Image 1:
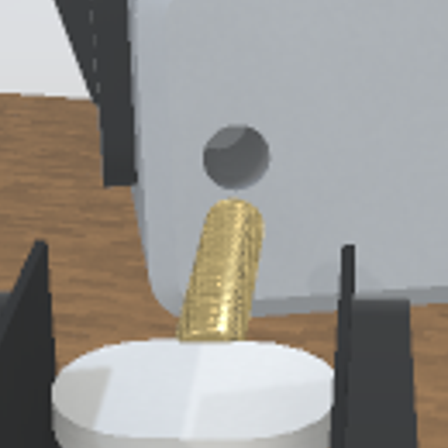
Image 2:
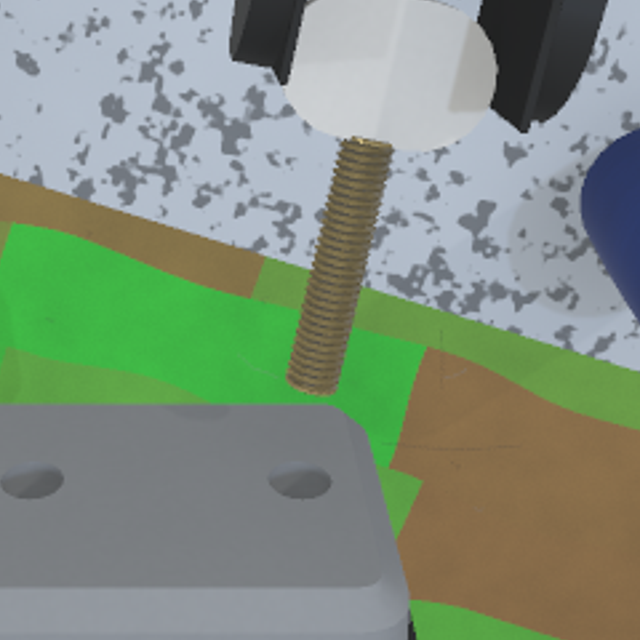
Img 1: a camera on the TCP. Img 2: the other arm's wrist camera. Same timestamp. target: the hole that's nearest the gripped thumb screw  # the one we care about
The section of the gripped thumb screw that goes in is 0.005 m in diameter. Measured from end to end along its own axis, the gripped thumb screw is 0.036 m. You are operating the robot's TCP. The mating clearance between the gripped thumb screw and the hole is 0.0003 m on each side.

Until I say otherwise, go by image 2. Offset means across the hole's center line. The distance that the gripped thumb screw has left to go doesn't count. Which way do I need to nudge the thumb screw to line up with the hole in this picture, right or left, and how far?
Left, 0.6 mm

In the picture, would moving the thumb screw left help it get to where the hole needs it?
Yes

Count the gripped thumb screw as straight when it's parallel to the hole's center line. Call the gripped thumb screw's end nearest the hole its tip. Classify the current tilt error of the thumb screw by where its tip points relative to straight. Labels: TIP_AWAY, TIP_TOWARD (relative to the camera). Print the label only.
TIP_TOWARD

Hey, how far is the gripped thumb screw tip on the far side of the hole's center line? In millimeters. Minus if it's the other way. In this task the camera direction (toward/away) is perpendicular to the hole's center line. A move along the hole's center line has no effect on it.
4.0

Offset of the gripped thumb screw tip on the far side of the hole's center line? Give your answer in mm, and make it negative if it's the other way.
4.0
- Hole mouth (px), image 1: [236, 157]
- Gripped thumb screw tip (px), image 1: [234, 225]
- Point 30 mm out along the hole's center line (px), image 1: [284, 254]
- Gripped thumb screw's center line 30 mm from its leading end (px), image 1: [195, 408]
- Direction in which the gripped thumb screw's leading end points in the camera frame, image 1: [0.00, -0.49, 0.87]
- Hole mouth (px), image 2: [299, 480]
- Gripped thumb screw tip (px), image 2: [310, 385]
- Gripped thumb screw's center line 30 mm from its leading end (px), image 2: [385, 66]
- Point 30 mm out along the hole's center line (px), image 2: [312, 171]
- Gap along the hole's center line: 7.5 mm
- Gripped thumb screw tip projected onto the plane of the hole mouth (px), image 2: [307, 455]
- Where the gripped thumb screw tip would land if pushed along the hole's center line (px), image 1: [225, 202]

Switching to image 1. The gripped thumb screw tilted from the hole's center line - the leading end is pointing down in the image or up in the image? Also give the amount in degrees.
Up, 8°

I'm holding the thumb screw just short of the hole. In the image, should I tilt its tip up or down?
Down

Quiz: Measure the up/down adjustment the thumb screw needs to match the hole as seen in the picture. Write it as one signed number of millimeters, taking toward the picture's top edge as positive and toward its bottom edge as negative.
+3.9 mm
